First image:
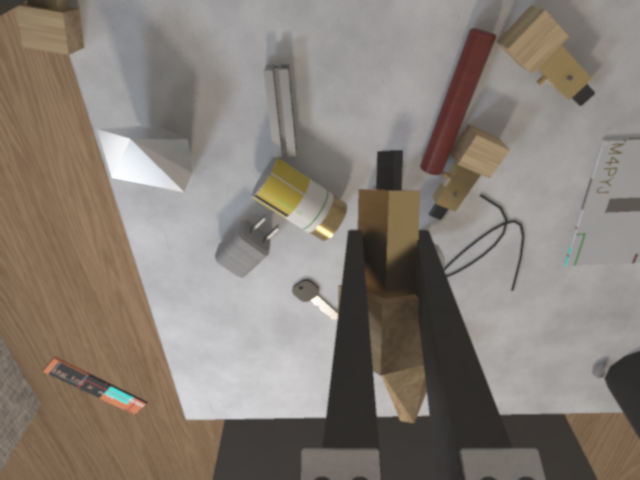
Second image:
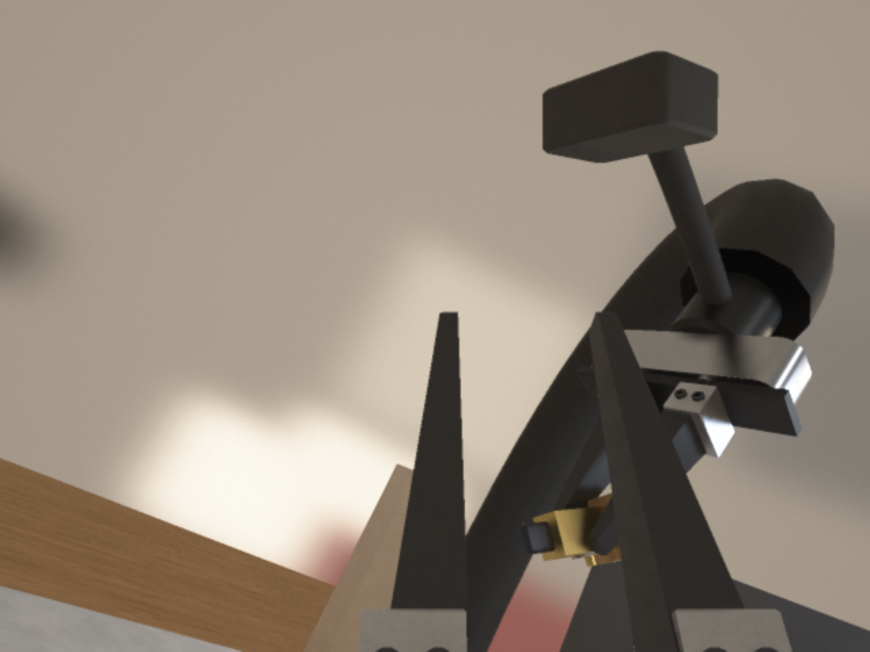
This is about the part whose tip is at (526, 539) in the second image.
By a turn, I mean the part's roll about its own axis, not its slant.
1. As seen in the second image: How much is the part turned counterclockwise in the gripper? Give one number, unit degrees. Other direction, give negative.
28
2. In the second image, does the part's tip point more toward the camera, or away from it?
toward
